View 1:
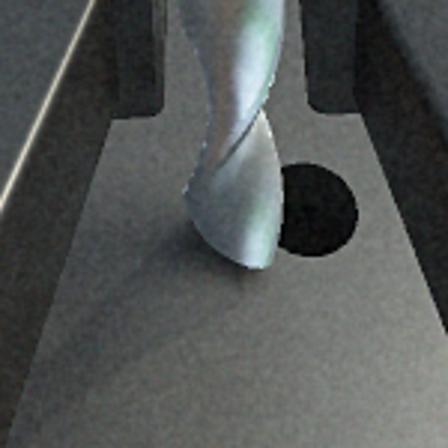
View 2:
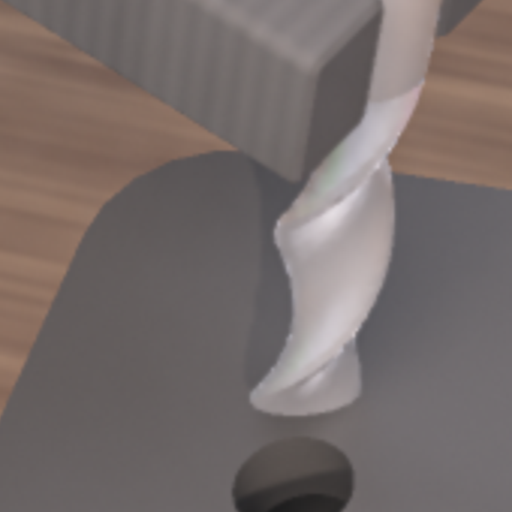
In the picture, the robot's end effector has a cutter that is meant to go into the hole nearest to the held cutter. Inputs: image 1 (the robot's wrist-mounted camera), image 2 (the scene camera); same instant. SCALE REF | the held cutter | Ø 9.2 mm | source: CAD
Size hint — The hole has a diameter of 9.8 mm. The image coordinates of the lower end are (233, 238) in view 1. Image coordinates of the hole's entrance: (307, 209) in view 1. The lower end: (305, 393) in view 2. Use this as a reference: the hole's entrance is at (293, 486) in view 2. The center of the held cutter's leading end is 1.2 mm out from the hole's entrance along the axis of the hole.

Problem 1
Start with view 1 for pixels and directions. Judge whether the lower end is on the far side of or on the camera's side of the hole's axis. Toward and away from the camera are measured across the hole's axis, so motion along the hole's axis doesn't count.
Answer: camera's side
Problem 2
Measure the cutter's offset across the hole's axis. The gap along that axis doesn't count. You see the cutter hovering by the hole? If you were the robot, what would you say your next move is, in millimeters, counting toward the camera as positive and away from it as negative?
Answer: -5.6 mm
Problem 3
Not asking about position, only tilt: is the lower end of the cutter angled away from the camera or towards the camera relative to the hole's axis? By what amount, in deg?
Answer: 11° towards
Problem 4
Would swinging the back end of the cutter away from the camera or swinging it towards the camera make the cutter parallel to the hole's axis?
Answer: towards
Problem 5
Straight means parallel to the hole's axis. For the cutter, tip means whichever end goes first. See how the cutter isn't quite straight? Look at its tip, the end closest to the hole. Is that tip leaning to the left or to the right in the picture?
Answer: Right
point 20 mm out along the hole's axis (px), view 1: (339, 95)
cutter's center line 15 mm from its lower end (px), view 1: (232, 122)
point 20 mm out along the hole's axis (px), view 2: (253, 331)
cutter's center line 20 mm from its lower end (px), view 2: (332, 244)
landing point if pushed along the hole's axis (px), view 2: (307, 402)
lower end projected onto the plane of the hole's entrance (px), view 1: (231, 244)
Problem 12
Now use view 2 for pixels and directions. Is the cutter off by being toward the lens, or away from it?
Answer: Away from the lens, 7.9 mm.
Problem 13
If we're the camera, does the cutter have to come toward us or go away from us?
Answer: toward us
